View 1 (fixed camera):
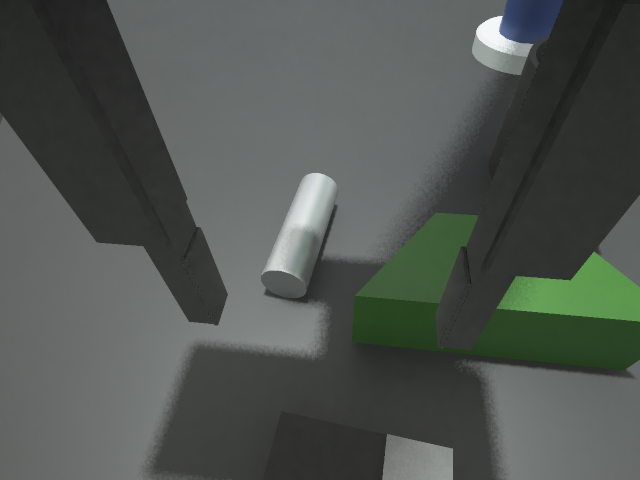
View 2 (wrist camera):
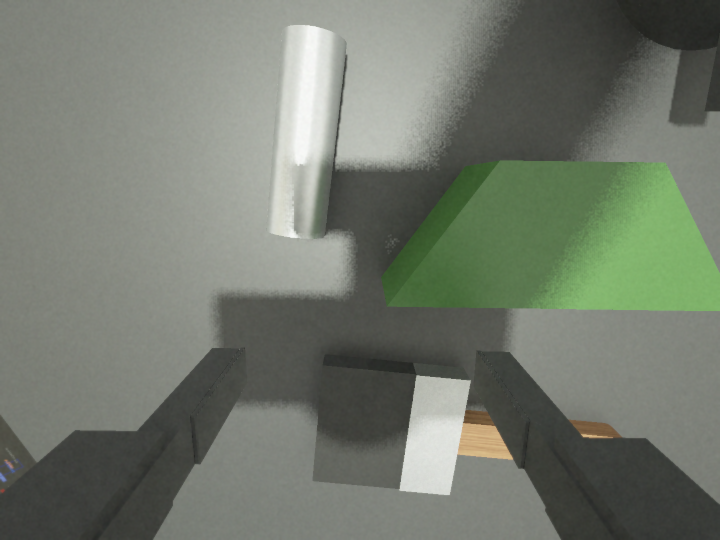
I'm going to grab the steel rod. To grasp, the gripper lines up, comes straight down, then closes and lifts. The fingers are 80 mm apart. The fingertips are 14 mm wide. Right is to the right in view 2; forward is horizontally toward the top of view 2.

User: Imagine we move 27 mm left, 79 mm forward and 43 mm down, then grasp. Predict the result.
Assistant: It's held firmly, and lifts cleanly.

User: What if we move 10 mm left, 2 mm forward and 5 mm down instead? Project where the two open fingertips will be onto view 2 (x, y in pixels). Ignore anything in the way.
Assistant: (221, 353) and (442, 356)

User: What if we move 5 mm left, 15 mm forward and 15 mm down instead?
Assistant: (241, 309) and (452, 312)
